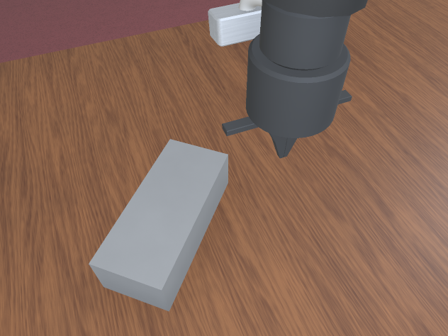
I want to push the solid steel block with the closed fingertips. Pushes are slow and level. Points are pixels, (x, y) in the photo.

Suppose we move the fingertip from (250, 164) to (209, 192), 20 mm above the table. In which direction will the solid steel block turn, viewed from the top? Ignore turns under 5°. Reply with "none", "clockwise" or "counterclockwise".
counterclockwise
